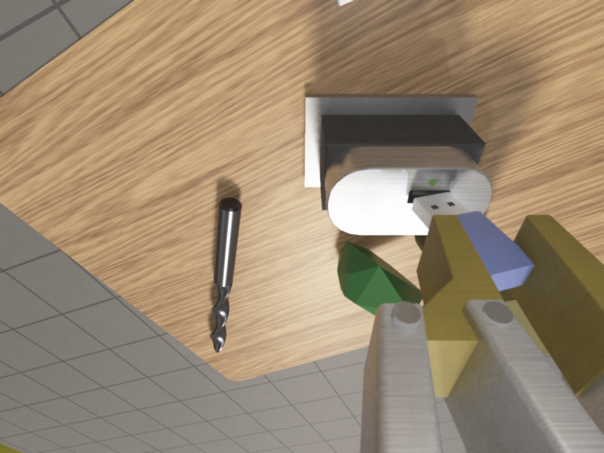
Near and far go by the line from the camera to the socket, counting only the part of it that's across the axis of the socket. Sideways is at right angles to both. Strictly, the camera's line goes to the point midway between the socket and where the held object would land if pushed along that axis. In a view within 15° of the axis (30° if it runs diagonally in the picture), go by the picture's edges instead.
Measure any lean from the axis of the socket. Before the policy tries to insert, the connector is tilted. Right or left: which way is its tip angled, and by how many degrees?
Left, 13.0 degrees

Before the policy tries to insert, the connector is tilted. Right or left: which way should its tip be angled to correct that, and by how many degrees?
Right, 13.0 degrees

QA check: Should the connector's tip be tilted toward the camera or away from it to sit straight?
The tip should be tilted 10.5° away from the camera.

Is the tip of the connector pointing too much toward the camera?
Yes
